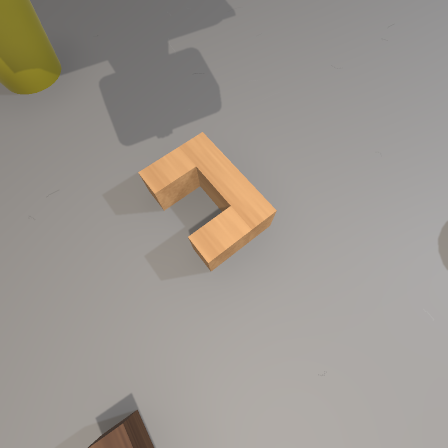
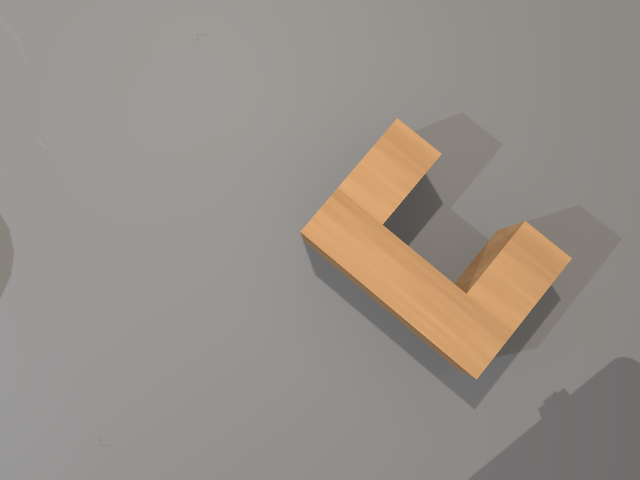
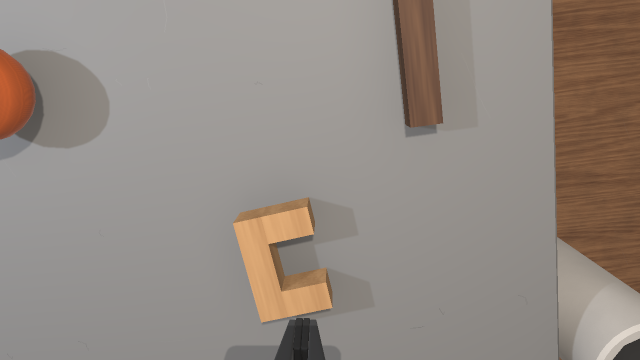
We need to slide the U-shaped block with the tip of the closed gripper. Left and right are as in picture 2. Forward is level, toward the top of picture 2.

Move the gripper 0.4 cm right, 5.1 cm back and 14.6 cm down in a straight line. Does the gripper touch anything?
No.
